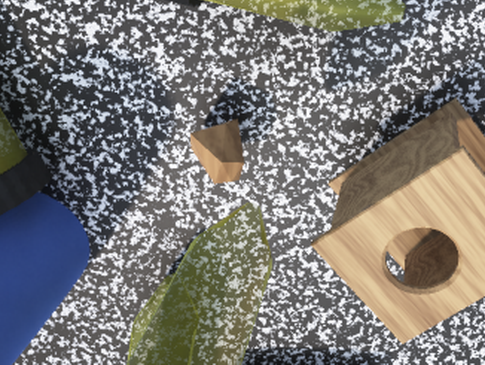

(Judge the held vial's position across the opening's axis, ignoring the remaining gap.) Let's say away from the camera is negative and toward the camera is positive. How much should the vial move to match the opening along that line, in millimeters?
-6.5 mm
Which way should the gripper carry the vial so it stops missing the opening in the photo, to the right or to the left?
It should carry it to the right.
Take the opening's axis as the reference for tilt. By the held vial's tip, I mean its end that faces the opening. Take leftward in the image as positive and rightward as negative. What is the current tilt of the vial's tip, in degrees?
2°
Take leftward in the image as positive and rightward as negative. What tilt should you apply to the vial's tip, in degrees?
-2°
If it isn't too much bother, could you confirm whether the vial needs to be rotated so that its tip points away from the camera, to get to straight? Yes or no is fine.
Yes
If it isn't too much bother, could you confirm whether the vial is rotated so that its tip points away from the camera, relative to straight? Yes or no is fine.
No
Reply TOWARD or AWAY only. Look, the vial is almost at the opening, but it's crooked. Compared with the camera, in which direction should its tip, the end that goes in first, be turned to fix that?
AWAY
